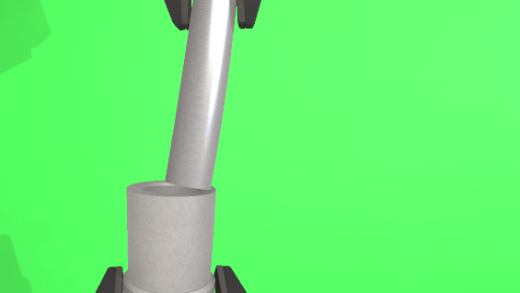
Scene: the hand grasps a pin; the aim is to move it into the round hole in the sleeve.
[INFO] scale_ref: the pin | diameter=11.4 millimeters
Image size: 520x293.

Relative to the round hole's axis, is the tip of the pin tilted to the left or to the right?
left
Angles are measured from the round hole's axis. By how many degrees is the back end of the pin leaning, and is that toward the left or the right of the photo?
8°, toward the right.
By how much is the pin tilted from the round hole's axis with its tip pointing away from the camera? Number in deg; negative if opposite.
-6
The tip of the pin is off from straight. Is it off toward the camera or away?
toward
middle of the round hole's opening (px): [171, 187]
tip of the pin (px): [187, 185]
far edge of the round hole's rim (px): [172, 182]
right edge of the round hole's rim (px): [199, 188]
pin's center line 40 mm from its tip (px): [211, 31]
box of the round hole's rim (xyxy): [143, 182, 199, 193]
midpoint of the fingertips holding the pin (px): [214, 26]
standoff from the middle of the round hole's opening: 1 mm
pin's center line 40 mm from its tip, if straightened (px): [188, 24]
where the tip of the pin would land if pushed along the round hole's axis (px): [187, 190]
